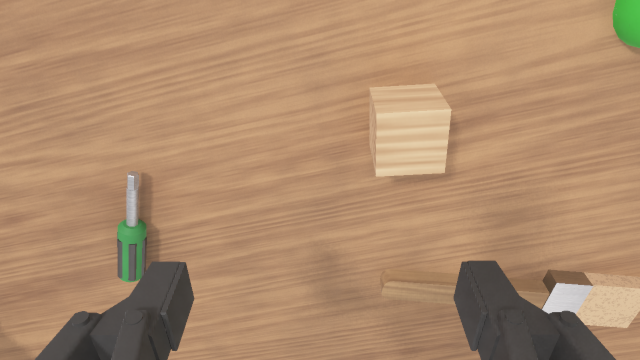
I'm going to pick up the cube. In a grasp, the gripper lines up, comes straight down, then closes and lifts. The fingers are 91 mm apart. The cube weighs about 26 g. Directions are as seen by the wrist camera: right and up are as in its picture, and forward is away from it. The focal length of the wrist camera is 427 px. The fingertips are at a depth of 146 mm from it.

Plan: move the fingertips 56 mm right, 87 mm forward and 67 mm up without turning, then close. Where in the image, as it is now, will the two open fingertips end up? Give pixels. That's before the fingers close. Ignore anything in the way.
[341, 119] and [509, 119]

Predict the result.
It's held firmly, and lifts cleanly.
